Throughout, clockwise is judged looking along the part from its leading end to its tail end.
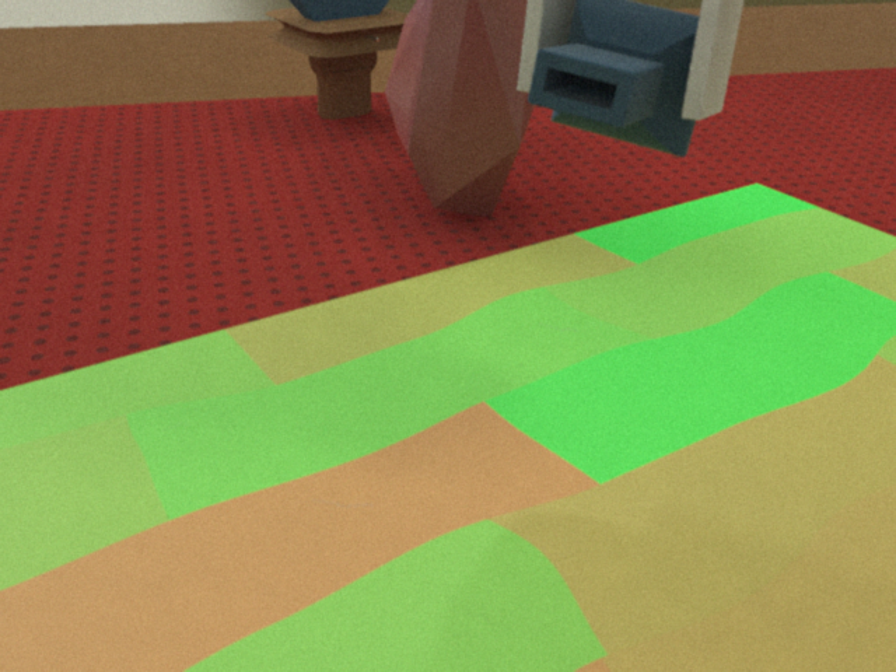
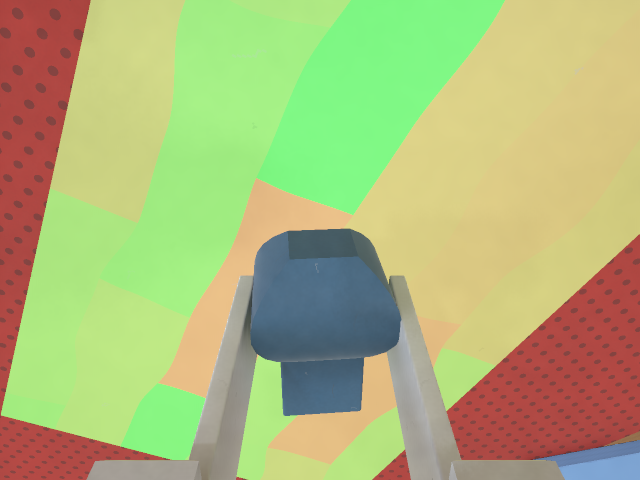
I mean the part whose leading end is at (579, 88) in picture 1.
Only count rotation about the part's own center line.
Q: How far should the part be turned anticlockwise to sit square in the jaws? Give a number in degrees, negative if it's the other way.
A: 5
